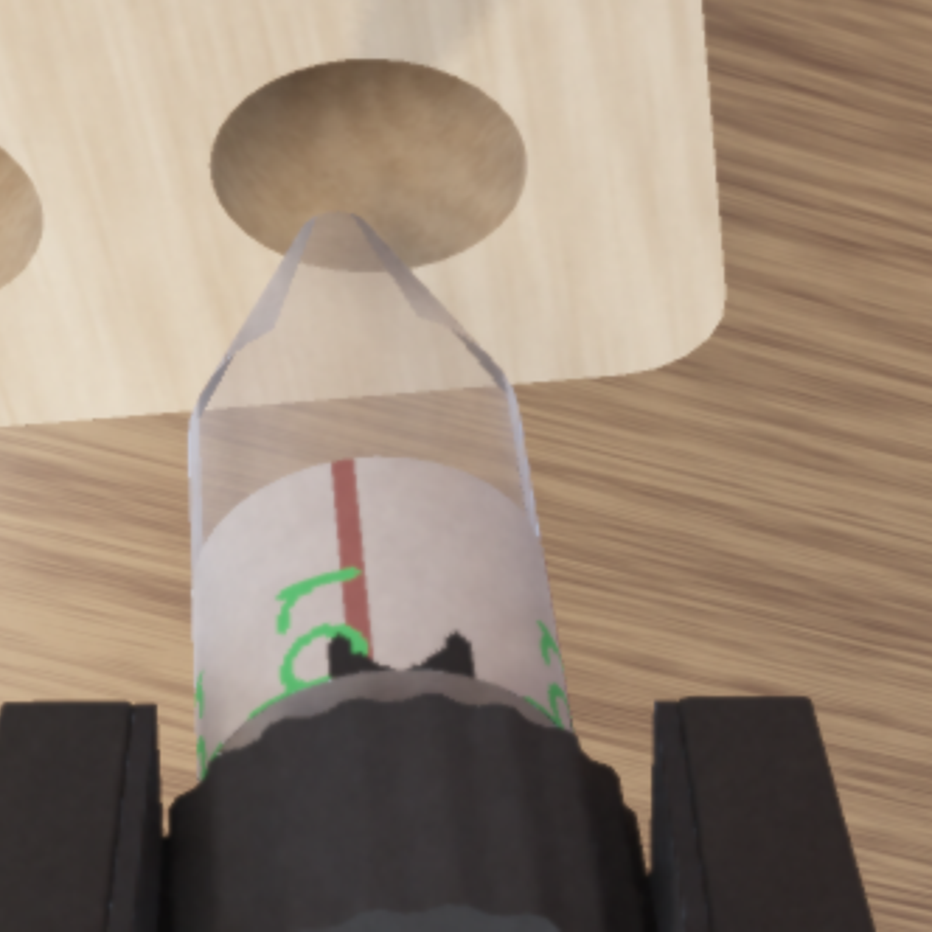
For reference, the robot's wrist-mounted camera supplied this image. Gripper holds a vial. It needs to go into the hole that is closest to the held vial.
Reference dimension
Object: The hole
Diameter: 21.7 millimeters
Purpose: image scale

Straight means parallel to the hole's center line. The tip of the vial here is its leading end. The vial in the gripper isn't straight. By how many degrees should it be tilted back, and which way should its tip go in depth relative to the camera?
9°, tip toward the camera
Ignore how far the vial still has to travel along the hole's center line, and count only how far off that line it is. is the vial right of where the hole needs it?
no
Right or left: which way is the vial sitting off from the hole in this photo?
left
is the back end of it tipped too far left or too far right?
right
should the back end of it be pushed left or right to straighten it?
left
